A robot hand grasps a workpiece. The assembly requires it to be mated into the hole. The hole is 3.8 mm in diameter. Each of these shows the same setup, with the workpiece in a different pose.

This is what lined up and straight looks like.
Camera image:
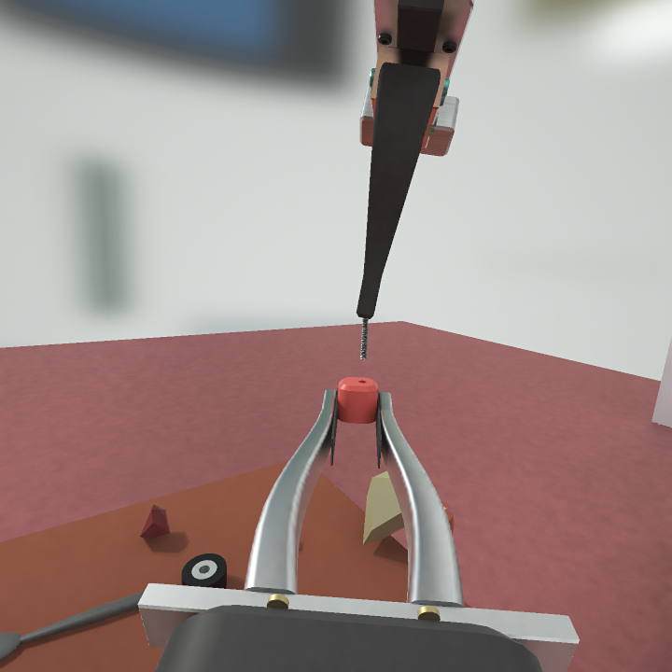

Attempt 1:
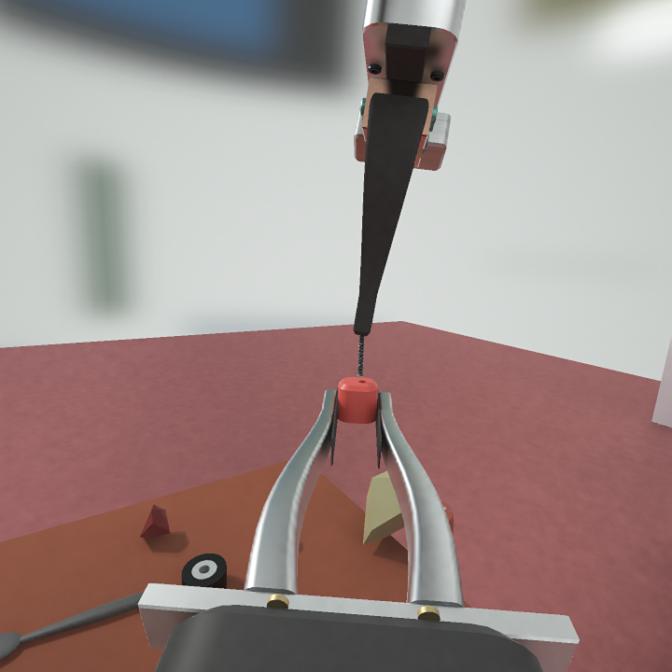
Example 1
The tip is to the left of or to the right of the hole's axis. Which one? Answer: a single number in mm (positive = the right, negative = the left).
-1.4
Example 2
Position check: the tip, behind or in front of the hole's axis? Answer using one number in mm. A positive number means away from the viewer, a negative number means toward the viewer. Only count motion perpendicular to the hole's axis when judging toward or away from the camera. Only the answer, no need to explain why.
-1.5
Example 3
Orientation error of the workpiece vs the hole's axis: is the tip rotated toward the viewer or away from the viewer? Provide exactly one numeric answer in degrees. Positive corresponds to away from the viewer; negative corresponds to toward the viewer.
-11

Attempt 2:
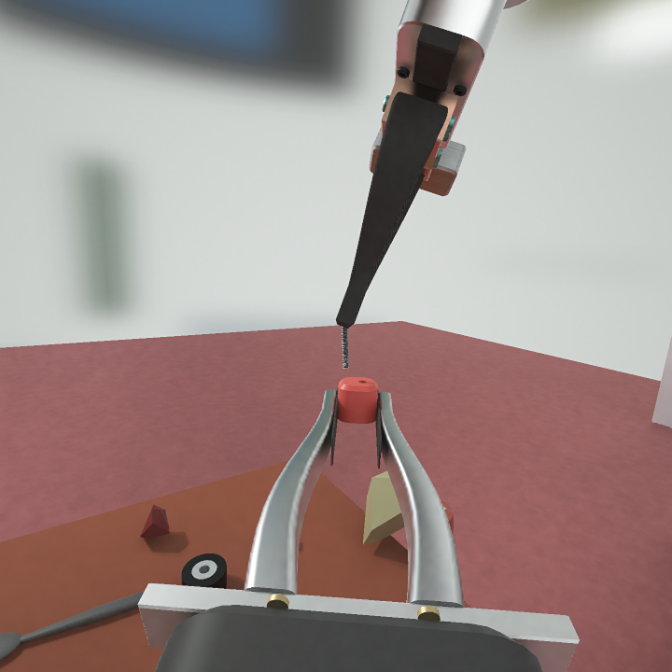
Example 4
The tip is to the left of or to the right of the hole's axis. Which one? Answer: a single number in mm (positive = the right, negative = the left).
-8.0
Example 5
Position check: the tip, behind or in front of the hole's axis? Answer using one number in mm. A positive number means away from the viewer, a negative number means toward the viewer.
1.7
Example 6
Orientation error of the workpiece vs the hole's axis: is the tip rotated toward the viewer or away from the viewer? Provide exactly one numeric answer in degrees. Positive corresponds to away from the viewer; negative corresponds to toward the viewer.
-2

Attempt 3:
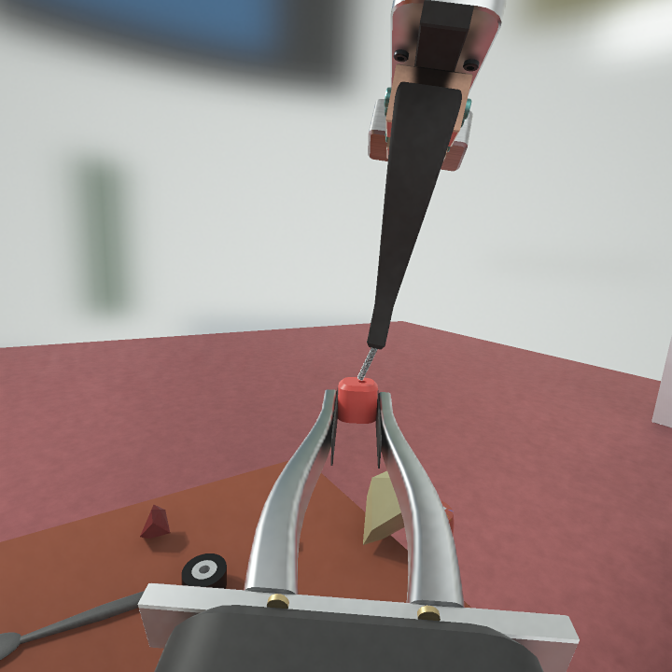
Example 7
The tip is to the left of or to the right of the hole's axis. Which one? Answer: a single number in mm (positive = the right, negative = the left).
-1.1
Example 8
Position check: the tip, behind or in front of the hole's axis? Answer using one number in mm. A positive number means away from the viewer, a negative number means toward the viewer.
-3.3
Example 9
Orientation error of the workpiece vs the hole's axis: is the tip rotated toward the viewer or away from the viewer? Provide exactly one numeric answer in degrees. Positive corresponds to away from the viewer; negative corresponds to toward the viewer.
22

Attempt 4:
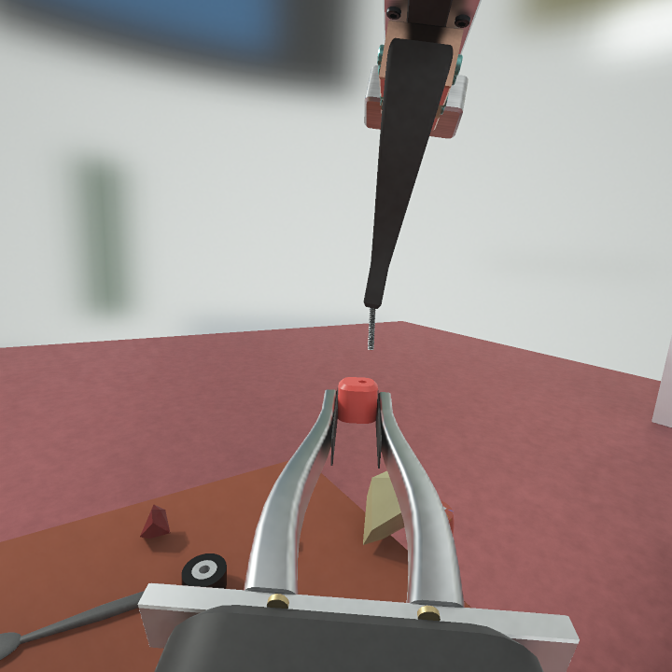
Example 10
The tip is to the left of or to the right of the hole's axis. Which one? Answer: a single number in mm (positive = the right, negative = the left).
3.0
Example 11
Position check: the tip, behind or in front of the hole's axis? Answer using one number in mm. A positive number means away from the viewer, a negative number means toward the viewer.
-2.1
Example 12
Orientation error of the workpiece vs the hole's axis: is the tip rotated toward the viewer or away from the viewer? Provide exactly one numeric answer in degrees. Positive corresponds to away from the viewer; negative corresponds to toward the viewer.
2
